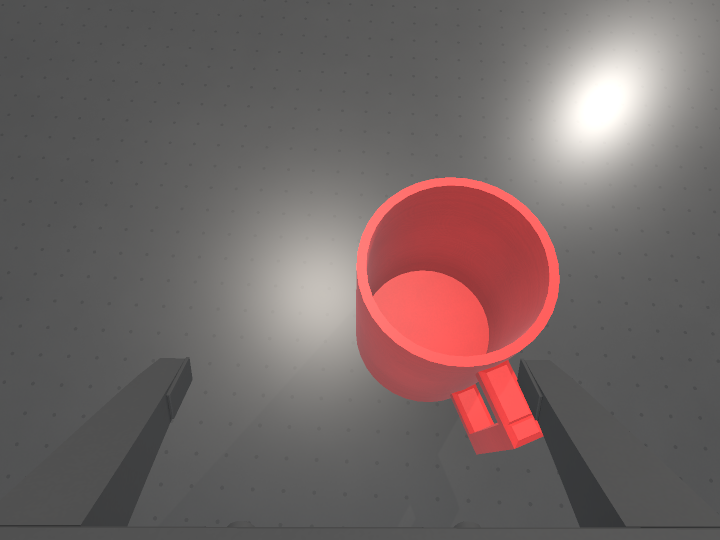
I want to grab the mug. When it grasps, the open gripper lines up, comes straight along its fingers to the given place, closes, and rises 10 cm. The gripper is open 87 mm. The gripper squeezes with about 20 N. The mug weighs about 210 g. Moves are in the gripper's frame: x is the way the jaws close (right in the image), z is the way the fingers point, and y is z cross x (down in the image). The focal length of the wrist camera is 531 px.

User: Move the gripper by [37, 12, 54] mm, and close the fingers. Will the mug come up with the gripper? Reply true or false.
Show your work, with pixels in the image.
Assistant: Open fingertips: [339, 310] and [575, 311]
Their height above the table: 83 mm
Way in: clear.
The fingers overlap it by 20 mm from their tips.
Width at the pads: 67 mm
Once gripped, the pads press on it about 20° from head-on.
Weight: about 210 g
Center of mass: [442, 321]
The pads can hold that.
Answer: true

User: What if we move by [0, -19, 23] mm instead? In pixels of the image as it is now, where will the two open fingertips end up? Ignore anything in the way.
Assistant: [205, 266] and [505, 268]

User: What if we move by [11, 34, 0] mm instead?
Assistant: [244, 465] and [541, 466]

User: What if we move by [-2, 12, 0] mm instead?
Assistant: [188, 404] and [504, 405]

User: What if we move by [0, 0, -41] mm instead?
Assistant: [131, 488] and [576, 490]

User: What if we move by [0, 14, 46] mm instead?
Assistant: [233, 325] and [477, 327]

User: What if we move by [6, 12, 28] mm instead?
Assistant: [238, 348] and [507, 349]

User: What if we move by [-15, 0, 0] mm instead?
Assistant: [135, 367] and [463, 369]
